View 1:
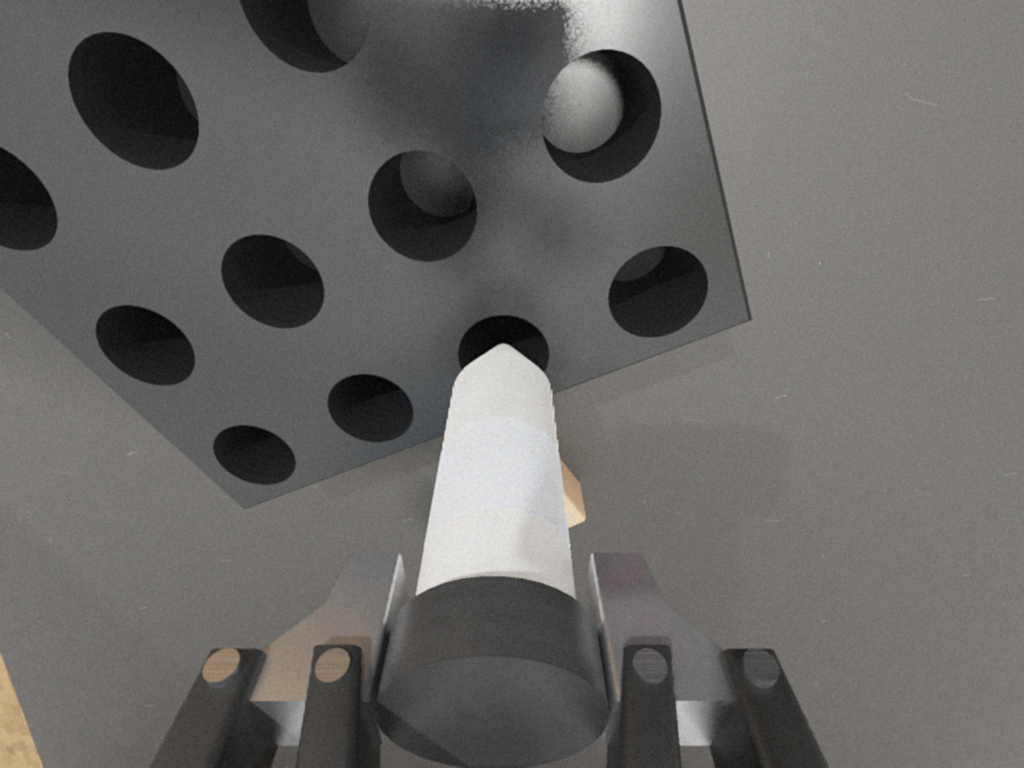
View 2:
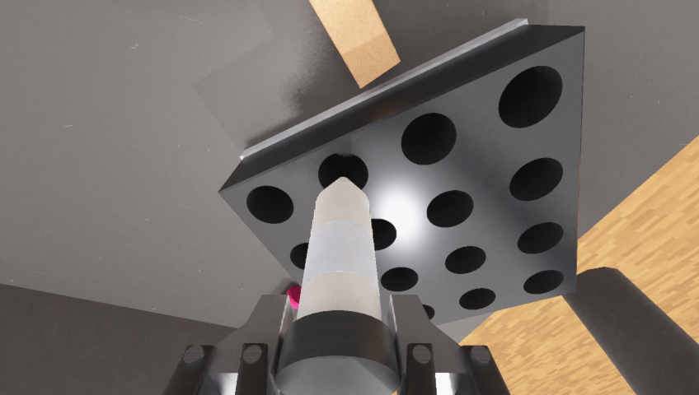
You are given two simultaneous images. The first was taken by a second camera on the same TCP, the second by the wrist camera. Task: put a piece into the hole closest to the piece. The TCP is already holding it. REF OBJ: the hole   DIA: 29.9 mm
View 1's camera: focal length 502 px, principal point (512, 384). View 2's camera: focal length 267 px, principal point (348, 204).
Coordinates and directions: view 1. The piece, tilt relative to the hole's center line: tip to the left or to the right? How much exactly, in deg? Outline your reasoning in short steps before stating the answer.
Tip at (503, 353)
50 mm back along its center line: (500, 457)
If it were straight, that would be at (500, 460)
The difference has a component of 0.4 px to the left
At about 4.24 px/mm, that's 0.4 / 4.24 = 0.1 mm
Its back end leans asin(0.1 / 50) = 0° that way
So: 0 degrees
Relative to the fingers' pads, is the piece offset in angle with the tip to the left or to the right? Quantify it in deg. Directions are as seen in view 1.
0 degrees
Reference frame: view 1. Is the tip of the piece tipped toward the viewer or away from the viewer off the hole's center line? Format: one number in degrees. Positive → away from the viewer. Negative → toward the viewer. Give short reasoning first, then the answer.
If it were straight, the piece would be seen about 30° from end-on
It's seen about 29° from end-on
Its back end leans 30 - 29 = 1° toward the viewer, so its tip points away from the viewer
So: 1
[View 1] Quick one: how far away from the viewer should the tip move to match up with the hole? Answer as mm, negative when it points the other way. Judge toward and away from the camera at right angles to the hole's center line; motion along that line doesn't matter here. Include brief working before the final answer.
View 1: tip at (503, 353), hole at (503, 356)
View 2: tip at (343, 181), hole at (343, 175)
Let g be the gap along the axis, d the offset away from view 1's camera, and s the offset to the right in view 1
s ≈ 0.0 mm
In view 1 it looks -0.8 mm out along the axis: 0.51 g + 0.86 d = -0.8
In view 2 it looks 3.7 mm out along the axis: 0.48 g - 0.88 d = 3.7
Solving: g = 2.9 mm, d = -2.6 mm
So: 2.6
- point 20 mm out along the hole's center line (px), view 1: (502, 391)
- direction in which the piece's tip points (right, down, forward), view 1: [0.00, -0.54, 0.84]
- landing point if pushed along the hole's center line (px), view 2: (343, 179)
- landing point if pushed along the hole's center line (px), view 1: (503, 349)
